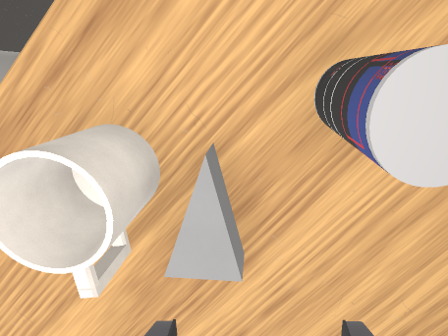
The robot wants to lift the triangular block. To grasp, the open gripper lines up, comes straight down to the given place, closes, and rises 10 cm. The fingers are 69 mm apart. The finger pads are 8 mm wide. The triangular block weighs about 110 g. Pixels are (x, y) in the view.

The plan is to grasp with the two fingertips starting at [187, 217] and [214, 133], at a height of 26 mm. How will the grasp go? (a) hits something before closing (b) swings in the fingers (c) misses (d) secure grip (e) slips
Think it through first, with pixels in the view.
Way in: a finger hits the triangular block at [187, 229].
Answer: a
